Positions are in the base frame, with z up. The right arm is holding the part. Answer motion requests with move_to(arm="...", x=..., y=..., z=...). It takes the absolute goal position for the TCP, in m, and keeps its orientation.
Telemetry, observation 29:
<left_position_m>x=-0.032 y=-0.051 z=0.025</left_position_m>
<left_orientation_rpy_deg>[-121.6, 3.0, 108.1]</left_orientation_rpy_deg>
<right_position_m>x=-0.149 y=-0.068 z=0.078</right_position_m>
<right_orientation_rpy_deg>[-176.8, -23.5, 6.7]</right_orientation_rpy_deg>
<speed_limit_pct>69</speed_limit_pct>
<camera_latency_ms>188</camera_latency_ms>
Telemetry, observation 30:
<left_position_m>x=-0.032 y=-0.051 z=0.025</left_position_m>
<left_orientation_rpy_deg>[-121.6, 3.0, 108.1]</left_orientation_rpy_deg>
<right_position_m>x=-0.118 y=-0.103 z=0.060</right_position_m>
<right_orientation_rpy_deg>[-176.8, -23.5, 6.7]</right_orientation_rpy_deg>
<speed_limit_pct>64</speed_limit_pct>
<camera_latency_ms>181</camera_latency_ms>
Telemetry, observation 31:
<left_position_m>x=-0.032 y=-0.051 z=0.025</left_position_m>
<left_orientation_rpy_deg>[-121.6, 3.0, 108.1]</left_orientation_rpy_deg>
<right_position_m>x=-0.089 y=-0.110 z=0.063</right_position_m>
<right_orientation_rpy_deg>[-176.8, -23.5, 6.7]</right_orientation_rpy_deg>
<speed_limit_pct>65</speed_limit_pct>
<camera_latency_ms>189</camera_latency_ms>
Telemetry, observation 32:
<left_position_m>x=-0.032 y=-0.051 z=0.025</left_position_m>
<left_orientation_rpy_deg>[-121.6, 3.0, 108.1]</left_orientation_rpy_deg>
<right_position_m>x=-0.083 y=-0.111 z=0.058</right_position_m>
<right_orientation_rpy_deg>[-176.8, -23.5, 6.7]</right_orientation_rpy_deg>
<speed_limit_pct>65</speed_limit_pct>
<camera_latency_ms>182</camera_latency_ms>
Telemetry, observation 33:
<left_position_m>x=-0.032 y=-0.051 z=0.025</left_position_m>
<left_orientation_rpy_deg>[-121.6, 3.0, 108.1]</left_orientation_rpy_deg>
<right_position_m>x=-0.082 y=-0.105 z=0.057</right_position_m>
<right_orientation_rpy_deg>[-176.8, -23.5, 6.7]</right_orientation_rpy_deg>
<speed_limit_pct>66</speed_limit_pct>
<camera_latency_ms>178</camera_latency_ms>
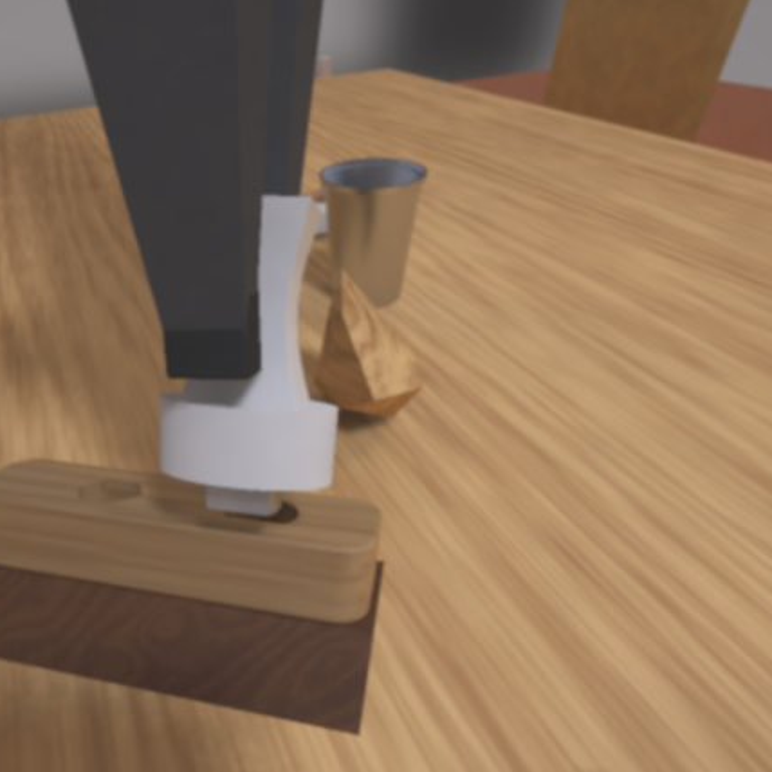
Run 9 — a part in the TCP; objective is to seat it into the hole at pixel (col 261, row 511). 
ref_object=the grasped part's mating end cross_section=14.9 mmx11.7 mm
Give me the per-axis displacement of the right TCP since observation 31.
x=0.007 y=0.005 z=-0.006
